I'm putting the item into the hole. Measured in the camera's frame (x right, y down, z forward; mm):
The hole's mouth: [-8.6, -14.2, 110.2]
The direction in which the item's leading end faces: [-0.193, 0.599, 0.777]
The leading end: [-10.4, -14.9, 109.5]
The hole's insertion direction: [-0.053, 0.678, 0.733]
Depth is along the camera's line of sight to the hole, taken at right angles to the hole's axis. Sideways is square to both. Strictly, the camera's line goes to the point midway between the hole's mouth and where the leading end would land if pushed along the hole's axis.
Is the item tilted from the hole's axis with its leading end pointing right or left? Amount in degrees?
left, 8°

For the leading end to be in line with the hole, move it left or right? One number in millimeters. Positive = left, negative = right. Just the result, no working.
-1.9

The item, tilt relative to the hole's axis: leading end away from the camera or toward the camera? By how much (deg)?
away, 6°
